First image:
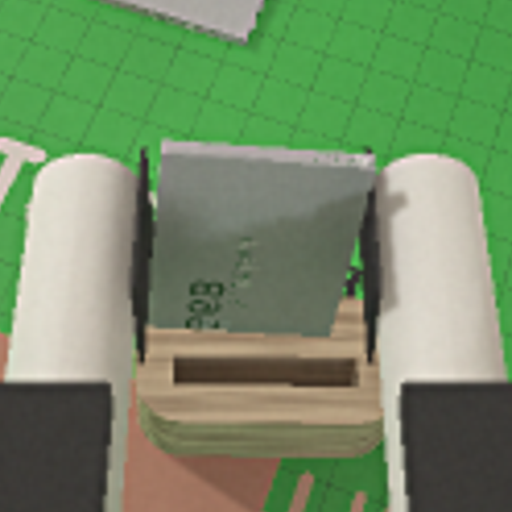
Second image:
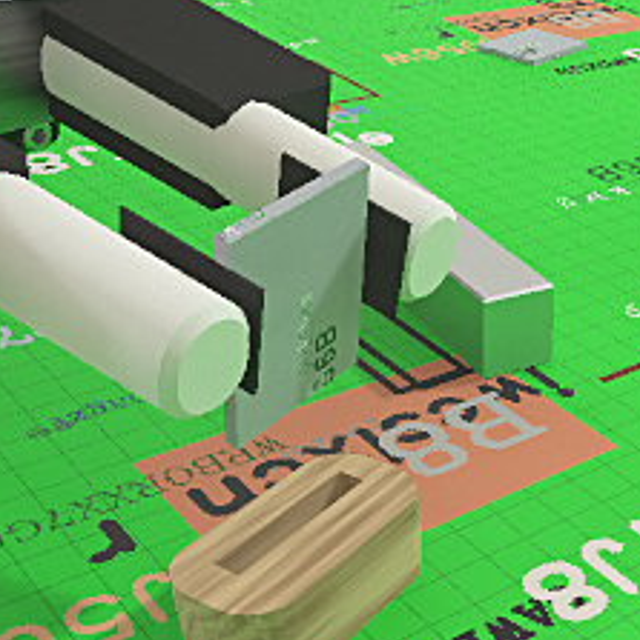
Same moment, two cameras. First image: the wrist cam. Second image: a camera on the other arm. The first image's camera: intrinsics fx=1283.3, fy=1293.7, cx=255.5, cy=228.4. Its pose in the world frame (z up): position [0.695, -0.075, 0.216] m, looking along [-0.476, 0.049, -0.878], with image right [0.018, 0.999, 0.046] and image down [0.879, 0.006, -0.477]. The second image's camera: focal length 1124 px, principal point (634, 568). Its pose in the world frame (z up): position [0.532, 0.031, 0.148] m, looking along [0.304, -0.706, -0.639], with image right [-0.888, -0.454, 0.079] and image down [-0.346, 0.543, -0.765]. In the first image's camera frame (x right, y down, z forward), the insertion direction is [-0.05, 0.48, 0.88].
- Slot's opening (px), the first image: (265, 371)
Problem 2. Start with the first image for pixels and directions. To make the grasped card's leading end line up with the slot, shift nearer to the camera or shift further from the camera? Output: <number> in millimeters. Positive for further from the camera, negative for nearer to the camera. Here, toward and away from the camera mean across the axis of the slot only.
1.5
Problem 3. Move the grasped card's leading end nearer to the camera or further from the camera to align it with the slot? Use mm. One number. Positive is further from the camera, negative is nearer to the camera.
1.5
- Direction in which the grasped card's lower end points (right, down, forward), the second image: [-0.23, 0.62, 0.75]
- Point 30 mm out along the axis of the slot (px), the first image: (278, 276)
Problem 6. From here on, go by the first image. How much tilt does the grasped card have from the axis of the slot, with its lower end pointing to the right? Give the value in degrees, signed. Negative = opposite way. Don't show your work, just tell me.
-3
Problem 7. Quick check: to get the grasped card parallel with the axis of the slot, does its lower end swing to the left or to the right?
Right
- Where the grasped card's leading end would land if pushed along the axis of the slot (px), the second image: (308, 501)
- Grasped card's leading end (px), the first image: (237, 326)
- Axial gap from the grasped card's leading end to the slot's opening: 17.2 mm
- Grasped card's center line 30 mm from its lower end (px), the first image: (268, 165)
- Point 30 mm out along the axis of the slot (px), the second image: (264, 331)
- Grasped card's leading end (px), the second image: (294, 400)
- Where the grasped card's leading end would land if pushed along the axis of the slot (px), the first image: (233, 377)
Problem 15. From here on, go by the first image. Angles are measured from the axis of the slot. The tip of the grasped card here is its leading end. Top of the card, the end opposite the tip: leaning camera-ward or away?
Away
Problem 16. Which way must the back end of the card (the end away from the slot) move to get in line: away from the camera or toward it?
Toward it
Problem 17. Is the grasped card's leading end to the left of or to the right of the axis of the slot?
Left
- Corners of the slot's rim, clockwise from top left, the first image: (173, 355), (357, 357), (358, 387), (172, 384)
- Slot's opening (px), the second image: (292, 519)
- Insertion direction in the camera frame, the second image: [-0.08, 0.76, 0.64]
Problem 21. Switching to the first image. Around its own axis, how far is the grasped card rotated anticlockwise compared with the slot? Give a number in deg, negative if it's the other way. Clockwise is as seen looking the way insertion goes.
0
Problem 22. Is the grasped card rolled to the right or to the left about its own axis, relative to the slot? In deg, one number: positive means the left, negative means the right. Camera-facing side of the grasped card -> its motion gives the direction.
0
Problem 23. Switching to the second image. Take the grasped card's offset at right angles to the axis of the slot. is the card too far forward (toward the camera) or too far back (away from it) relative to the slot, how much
too far back, 3.9 mm
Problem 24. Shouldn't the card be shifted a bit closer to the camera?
Yes
